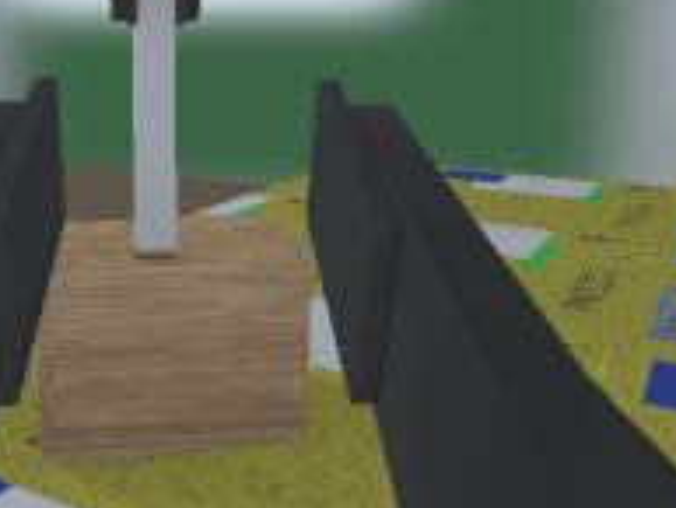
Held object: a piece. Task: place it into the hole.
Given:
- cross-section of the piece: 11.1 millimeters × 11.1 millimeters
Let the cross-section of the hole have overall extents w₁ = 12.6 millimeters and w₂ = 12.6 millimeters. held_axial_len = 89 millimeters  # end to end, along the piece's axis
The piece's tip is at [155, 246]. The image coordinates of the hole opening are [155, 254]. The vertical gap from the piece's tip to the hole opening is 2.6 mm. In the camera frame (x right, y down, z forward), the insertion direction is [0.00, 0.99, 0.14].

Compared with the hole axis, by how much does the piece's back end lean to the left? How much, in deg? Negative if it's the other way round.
0

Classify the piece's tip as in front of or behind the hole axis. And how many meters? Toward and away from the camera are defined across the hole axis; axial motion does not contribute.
Hard to tell from this view: somewhere between 0.0040 m in front and 0.0120 m behind. I'd look again from closer, or from another side.

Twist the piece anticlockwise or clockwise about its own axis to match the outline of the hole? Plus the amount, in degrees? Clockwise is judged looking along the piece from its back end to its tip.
Can't tell exactly from this view: somewhere between 35° clockwise and 10° anticlockwise. A closer look or another angle would help.

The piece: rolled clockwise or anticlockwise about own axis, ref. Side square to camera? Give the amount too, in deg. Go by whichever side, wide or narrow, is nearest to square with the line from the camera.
Can't tell exactly from this view: somewhere between 1° clockwise and 44° anticlockwise. I'd look again from closer, or from another side.
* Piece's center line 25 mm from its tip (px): [154, 164]
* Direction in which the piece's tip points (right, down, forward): [0.00, 0.99, 0.14]
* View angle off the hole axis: 75°
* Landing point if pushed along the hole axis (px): [155, 254]
